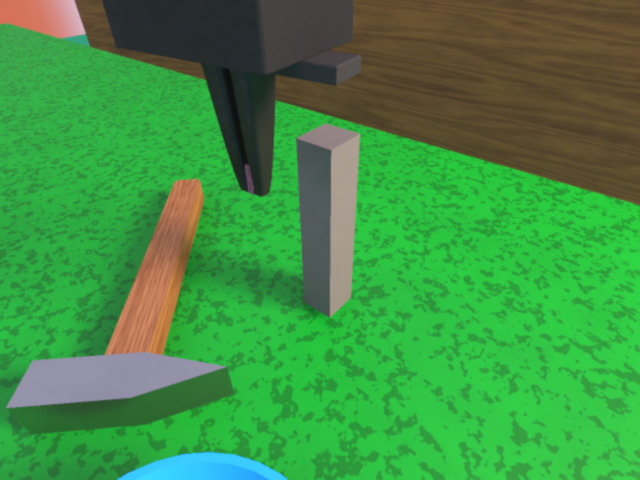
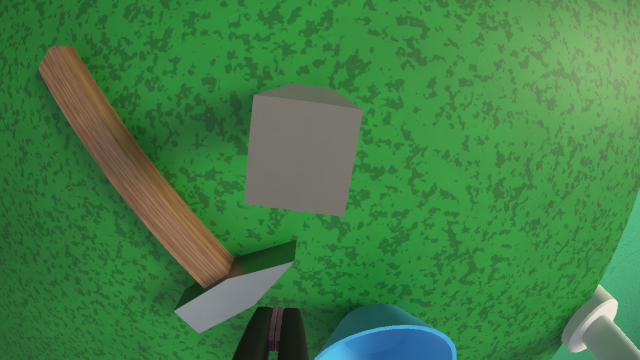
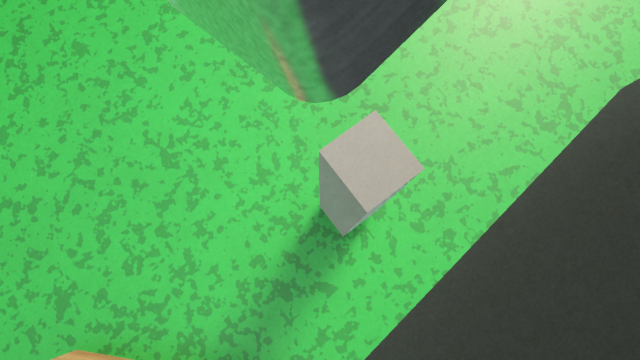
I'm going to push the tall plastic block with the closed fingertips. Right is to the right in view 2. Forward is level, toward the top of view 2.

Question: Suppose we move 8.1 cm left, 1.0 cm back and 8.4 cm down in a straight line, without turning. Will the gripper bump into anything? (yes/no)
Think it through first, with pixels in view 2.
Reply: Path of the gripper's tip: (278, 312) to (164, 222)
Height above the table: 11.9 cm to 3.6 cm
Nothing is in the way.
Answer: no
